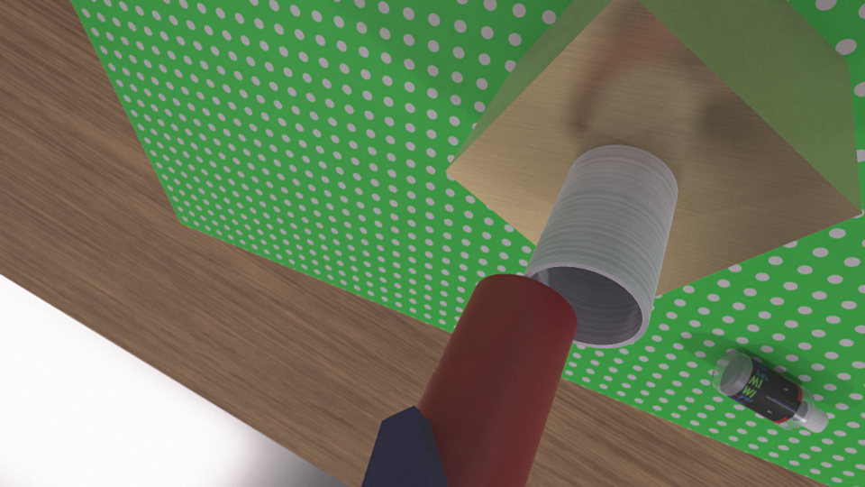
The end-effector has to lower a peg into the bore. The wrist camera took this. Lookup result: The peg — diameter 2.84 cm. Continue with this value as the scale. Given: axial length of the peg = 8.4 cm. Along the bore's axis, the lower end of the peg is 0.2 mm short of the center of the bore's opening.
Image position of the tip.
(523, 310)
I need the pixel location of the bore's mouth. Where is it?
(580, 307)
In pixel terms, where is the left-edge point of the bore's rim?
(524, 286)
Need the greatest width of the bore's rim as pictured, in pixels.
123 px
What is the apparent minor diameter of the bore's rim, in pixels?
71 px
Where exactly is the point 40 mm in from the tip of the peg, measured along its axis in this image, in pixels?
(466, 449)
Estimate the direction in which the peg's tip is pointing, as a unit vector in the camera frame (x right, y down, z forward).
[0.41, -0.69, 0.60]
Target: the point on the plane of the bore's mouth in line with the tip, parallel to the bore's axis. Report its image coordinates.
(523, 310)
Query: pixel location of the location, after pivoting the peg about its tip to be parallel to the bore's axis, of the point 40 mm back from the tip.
(466, 449)
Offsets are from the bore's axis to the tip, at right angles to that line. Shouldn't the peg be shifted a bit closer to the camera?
Yes
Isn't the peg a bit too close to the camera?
No
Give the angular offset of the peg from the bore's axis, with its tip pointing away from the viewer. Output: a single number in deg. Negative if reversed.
0
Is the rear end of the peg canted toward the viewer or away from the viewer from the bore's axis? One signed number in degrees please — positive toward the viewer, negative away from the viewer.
0
